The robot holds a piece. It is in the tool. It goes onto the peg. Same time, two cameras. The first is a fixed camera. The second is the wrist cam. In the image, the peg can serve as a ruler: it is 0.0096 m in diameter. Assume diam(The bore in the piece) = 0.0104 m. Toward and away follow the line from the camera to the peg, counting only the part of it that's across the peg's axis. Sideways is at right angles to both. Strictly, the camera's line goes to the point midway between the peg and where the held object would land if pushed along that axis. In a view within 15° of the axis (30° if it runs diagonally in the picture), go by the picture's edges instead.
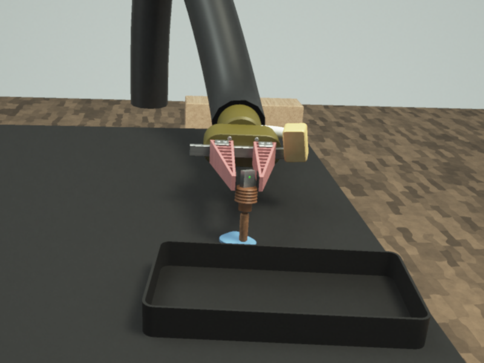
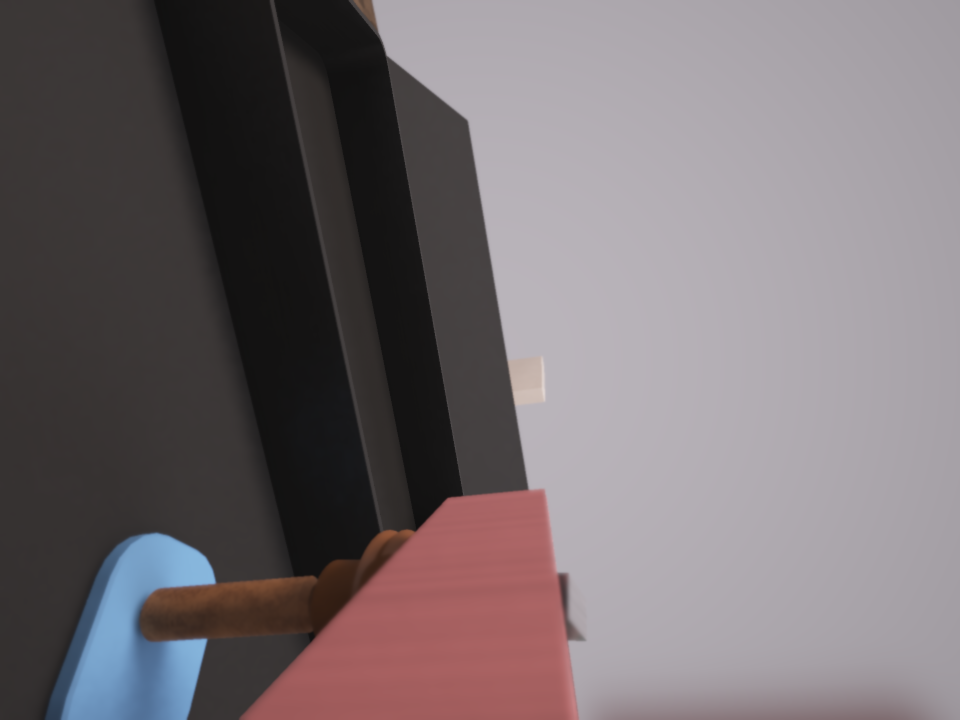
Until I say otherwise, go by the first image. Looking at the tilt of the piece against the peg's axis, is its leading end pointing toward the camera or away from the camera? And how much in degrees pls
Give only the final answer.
10 deg toward
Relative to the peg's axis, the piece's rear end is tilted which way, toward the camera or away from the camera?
away
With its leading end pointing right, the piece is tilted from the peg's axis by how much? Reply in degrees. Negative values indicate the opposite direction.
-1
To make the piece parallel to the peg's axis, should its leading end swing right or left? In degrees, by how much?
1 deg right
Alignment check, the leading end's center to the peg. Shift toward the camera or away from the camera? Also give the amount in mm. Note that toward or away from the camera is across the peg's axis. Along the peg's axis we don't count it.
0 mm
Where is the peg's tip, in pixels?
[244, 213]
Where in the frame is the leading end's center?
[244, 210]
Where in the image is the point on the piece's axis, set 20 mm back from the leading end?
[246, 192]
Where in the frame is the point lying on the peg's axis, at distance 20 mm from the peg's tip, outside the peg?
[245, 196]
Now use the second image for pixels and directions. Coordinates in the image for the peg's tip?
[316, 603]
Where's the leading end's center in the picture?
[334, 602]
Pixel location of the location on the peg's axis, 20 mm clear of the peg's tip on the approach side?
[420, 596]
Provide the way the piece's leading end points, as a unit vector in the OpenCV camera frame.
[-0.94, 0.12, 0.31]
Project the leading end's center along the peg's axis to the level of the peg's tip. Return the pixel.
[316, 603]
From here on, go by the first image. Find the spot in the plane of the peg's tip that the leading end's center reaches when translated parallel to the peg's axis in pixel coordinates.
[244, 213]
